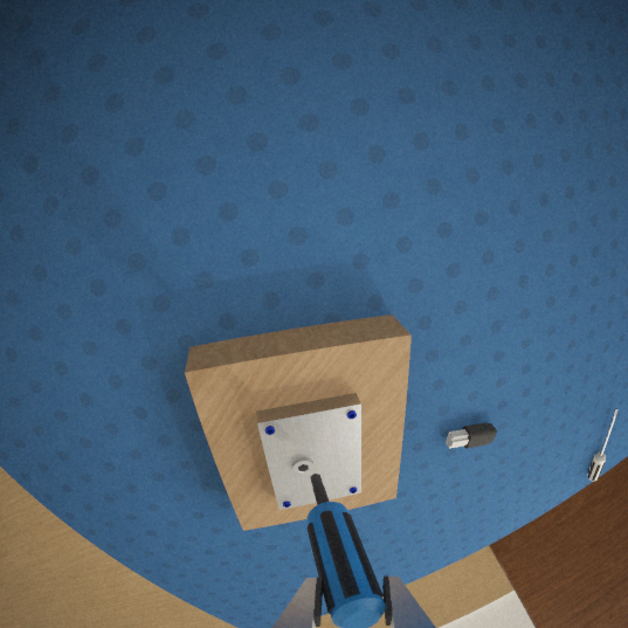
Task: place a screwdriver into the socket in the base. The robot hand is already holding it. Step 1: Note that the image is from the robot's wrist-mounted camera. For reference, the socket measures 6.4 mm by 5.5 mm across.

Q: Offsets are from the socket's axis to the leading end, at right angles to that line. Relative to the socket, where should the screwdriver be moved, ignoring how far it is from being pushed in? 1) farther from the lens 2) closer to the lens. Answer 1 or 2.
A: 1

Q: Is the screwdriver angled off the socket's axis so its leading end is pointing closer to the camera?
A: No

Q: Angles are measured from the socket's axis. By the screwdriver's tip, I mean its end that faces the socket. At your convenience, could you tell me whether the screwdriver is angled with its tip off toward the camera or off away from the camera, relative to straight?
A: Away

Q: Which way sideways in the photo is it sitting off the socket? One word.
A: right

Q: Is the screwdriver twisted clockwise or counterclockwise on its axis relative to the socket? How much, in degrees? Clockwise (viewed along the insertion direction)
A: Can't tell exactly from this view: probably between 5 deg clockwise and 33 deg counterclockwise. I'd look again from closer, or from another side.

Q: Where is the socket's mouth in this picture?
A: (303, 468)

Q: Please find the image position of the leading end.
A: (315, 477)

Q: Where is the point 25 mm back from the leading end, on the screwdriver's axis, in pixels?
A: (324, 506)

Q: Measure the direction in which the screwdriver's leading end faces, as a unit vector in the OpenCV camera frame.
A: [-0.22, -0.36, 0.91]

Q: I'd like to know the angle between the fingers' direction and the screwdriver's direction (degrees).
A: 14

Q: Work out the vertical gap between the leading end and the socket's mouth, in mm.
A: 12.4

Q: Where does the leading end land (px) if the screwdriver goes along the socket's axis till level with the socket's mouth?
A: (310, 461)

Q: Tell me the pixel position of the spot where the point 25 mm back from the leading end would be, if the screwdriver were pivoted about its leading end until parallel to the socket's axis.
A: (325, 514)
